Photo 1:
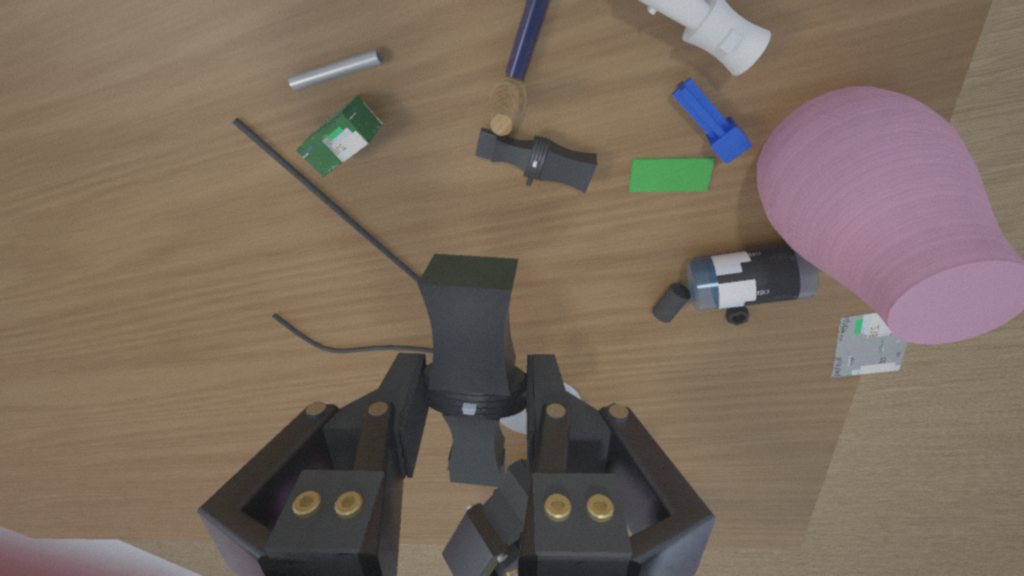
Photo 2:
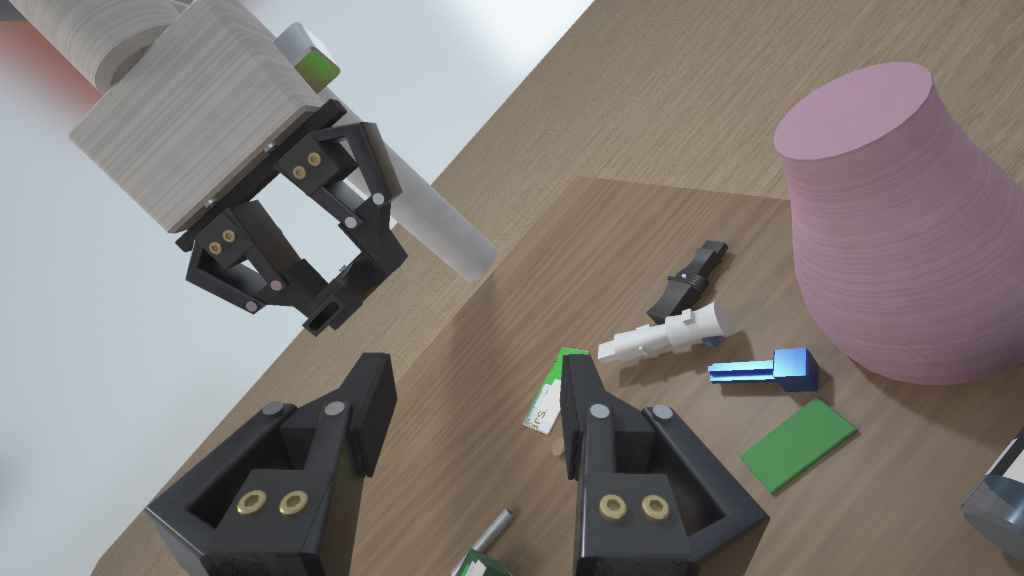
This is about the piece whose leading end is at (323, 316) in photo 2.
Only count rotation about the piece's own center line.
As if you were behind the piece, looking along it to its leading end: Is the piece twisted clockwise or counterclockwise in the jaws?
Clockwise
